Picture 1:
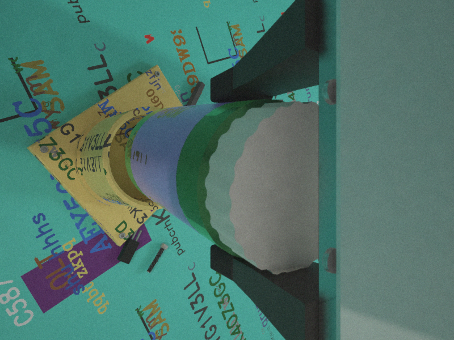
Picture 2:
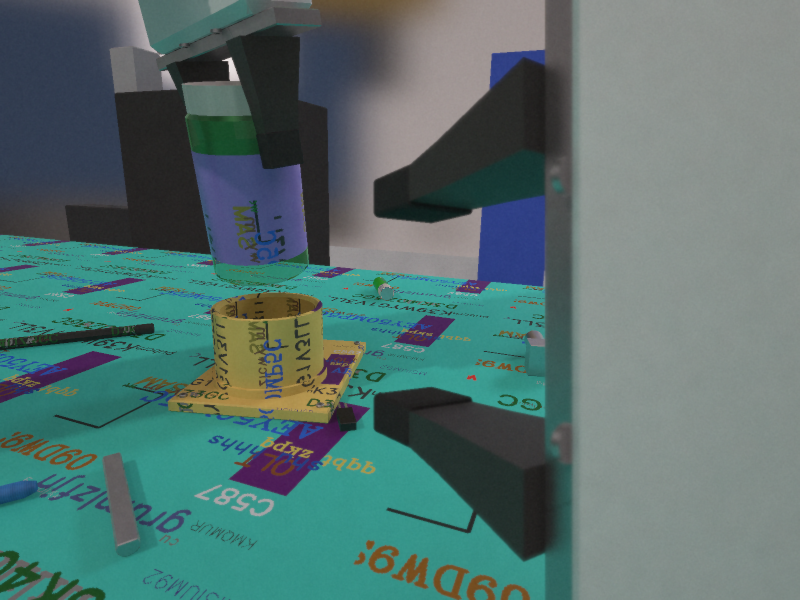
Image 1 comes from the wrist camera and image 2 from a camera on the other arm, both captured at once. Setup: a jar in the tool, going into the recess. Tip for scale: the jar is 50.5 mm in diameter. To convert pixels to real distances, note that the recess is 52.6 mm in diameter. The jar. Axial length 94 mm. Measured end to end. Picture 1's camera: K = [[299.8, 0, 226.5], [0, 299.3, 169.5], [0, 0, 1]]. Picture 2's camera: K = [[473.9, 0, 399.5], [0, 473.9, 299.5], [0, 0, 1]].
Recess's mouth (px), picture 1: (155, 158)
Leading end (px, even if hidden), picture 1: (172, 155)
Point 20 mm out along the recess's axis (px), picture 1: (173, 157)
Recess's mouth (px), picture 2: (268, 304)
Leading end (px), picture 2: (263, 268)
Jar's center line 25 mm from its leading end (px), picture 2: (257, 225)
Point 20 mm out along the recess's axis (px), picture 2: (266, 270)
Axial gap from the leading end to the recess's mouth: 2.1 cm
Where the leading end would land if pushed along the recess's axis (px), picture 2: (265, 304)
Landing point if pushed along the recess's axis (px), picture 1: (152, 156)

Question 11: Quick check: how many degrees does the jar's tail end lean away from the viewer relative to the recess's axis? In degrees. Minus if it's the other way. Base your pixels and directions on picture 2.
-11.8

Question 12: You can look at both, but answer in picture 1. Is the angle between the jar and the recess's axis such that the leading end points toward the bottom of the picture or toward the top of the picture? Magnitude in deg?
7.3 degrees up

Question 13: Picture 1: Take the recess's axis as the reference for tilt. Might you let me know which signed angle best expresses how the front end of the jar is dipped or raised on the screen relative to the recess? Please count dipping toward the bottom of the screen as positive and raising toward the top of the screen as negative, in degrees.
-7.3°
